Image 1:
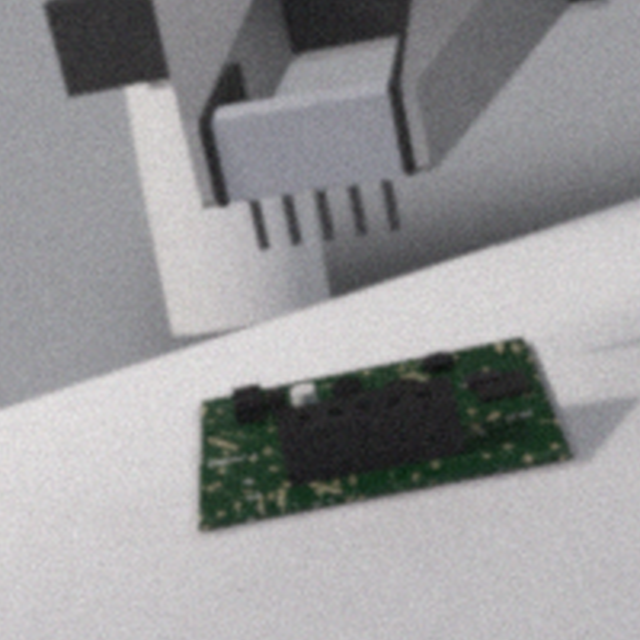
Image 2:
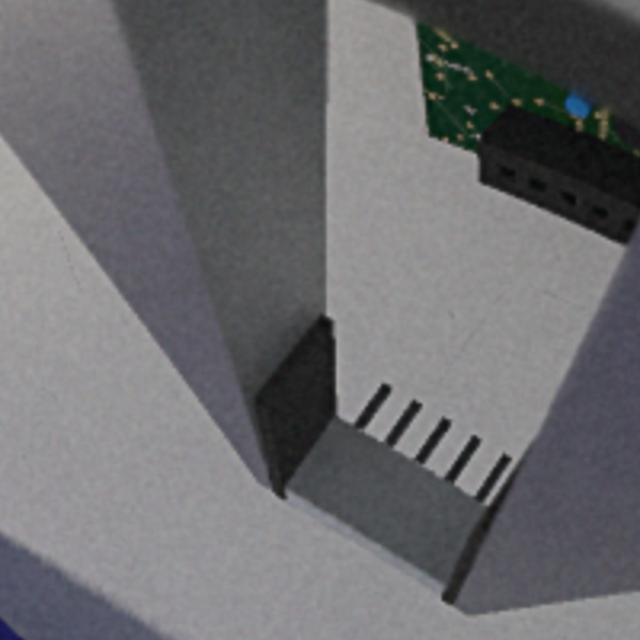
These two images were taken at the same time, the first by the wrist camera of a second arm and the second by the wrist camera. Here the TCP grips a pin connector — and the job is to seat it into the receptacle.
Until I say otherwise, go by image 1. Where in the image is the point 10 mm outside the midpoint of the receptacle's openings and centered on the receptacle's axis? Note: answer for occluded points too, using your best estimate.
(353, 352)
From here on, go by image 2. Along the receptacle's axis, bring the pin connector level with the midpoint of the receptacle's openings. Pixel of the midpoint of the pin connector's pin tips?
(562, 257)
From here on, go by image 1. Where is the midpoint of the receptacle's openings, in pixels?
(364, 405)
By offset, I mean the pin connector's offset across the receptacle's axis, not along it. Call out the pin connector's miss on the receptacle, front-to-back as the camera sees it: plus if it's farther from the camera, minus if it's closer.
-14.5 mm
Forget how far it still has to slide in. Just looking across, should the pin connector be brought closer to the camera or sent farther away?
farther away
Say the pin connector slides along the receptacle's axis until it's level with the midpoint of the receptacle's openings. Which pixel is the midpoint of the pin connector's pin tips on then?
(372, 445)
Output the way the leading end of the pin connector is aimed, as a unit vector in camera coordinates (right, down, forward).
[0.21, 0.91, 0.36]
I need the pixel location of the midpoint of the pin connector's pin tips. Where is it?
(329, 238)
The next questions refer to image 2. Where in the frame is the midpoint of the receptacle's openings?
(568, 199)
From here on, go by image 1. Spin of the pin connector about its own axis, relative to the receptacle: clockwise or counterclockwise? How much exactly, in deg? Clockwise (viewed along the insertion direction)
clockwise, 9 degrees
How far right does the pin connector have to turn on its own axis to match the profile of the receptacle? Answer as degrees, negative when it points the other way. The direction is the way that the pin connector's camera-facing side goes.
9
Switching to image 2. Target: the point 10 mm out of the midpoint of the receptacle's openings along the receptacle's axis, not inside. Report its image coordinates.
(536, 241)
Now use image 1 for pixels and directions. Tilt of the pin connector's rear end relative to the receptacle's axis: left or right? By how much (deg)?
0 degrees
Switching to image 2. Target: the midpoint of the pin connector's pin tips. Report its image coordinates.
(447, 421)
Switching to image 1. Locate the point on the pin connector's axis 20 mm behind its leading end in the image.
(303, 115)
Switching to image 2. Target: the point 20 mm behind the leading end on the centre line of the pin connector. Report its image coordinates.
(373, 528)
